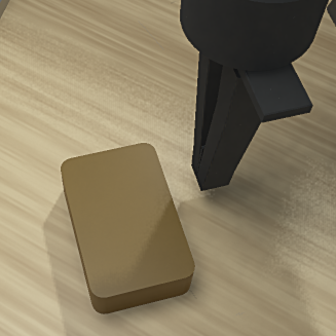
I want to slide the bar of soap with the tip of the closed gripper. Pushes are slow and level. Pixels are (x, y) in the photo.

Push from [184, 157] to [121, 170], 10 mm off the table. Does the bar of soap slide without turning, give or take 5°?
No
